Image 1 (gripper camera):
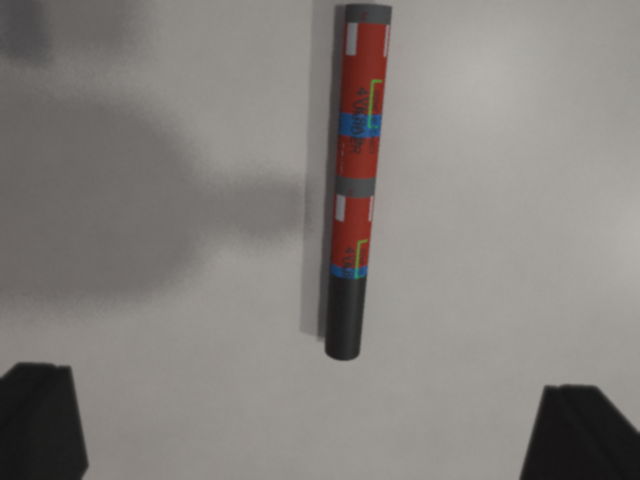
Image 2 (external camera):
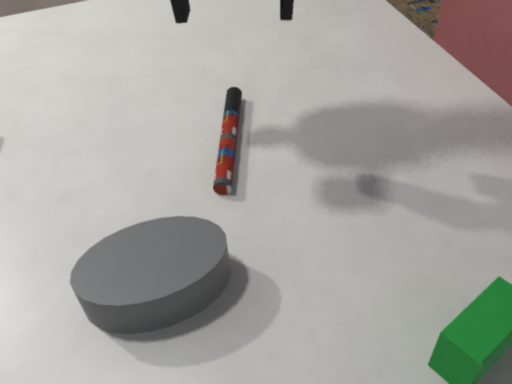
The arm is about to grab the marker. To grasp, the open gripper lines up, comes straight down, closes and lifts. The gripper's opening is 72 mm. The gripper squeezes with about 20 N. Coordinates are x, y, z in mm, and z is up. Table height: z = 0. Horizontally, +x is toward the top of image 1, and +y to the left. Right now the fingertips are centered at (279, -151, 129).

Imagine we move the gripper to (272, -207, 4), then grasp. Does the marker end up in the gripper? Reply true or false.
false
